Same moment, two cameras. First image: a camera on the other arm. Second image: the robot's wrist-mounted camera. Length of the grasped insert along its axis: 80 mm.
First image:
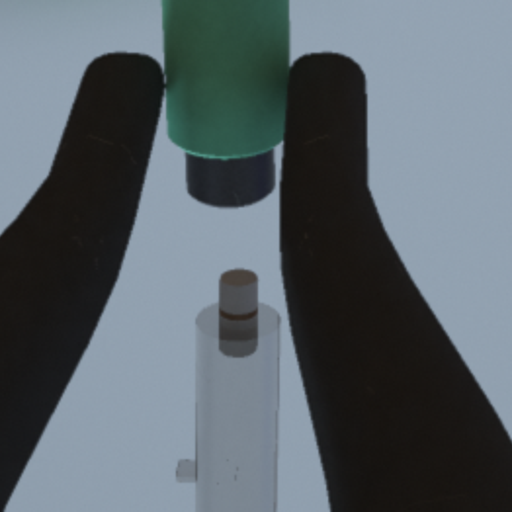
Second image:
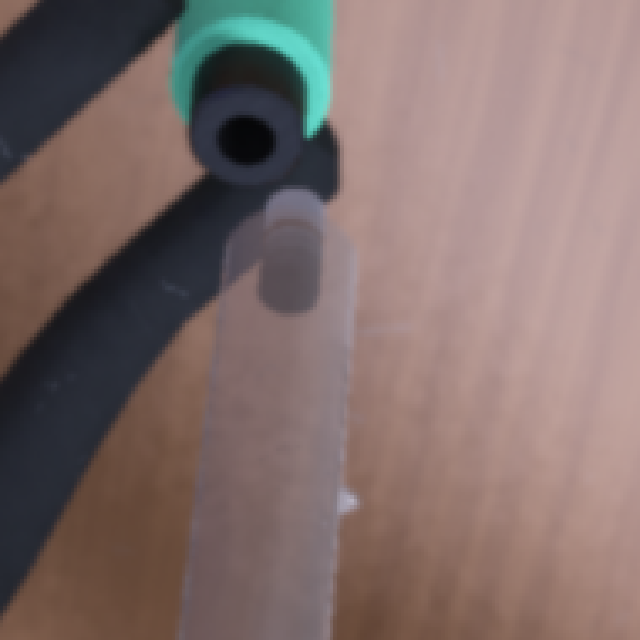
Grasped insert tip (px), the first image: (238, 277)
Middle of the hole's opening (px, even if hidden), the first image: (231, 189)
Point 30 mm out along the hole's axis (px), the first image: (239, 467)
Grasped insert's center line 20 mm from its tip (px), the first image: (236, 460)
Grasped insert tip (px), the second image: (296, 210)
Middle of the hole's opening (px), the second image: (246, 140)
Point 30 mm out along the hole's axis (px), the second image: (223, 441)
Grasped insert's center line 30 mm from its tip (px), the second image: (261, 569)
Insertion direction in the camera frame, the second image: [-0.01, -0.78, 0.63]
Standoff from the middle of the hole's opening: 12 mm
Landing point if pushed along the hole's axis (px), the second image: (302, 96)
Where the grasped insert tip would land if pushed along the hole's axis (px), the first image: (235, 162)
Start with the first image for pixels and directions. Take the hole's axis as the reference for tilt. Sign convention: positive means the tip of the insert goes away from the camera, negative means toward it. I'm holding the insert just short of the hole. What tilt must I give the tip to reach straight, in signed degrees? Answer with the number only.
-4
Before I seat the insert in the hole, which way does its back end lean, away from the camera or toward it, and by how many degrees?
Toward the camera, by 4 degrees.
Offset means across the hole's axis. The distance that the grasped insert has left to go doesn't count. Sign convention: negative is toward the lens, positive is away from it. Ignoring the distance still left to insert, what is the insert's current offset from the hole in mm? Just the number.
5
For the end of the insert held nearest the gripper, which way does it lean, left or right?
left
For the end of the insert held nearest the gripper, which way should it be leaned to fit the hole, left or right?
right
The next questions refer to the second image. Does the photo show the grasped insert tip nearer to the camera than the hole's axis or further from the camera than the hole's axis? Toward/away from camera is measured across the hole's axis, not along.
Nearer
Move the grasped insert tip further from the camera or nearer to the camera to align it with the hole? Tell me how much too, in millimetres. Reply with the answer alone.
Further, 4 mm
